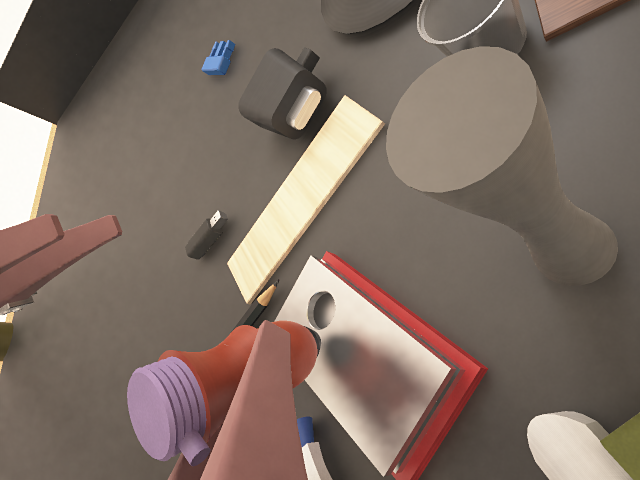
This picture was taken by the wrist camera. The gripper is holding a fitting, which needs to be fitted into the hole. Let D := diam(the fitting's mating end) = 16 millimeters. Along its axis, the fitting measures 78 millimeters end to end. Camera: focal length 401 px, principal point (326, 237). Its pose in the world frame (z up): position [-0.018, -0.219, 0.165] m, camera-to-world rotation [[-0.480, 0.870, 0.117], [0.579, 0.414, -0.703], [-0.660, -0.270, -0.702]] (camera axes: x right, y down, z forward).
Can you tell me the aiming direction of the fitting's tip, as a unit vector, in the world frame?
[-0.31, -0.21, -0.93]

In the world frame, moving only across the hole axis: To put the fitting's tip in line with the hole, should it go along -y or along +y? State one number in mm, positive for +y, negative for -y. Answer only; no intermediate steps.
-10.6

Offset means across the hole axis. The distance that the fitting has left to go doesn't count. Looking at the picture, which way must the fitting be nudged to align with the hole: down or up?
Up

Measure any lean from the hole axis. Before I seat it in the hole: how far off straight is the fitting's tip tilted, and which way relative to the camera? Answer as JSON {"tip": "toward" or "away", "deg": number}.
{"tip": "away", "deg": 3}

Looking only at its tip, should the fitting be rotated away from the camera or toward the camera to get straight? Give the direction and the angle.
Toward the camera, 3°

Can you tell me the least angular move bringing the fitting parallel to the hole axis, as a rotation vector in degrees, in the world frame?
[12, -18, 0]

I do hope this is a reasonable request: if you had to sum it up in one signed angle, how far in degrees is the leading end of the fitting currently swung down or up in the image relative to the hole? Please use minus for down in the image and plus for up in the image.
+22°

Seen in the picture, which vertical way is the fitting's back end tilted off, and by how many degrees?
Down, 22°

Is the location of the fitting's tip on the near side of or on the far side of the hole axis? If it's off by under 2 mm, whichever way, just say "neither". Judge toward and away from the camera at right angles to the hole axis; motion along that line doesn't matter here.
Near side

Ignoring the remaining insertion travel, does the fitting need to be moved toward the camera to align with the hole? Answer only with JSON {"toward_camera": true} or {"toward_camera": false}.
{"toward_camera": false}
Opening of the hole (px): (320, 309)
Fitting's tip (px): (313, 340)
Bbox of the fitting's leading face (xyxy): [305, 330, 321, 350]
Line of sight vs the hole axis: 43°
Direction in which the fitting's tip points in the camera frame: [0.64, -0.10, 0.76]
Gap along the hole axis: 6.2 mm
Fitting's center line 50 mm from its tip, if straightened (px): (221, 328)
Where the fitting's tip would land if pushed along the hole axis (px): (322, 341)
